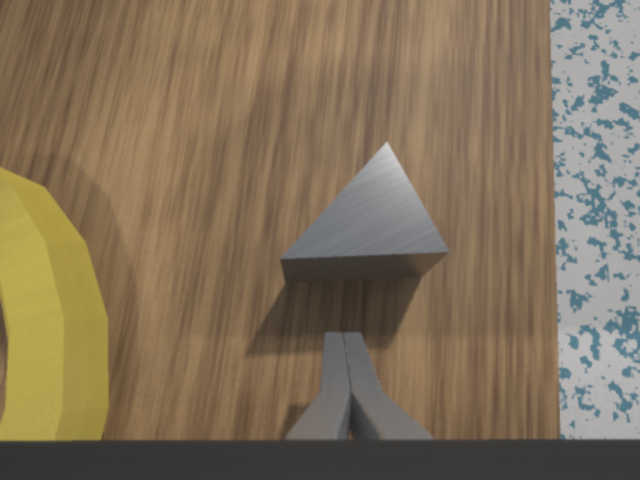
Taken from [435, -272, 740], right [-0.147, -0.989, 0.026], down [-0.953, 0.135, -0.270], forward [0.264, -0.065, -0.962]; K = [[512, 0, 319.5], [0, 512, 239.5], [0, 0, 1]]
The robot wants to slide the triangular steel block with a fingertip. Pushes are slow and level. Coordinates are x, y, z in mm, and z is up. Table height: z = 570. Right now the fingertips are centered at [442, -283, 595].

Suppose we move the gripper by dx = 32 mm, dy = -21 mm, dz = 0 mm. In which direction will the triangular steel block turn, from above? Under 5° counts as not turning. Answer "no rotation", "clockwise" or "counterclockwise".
counterclockwise

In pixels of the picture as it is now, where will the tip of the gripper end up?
[395, 232]

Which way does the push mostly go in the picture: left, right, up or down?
up

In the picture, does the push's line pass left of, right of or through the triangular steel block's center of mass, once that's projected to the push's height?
Right of it
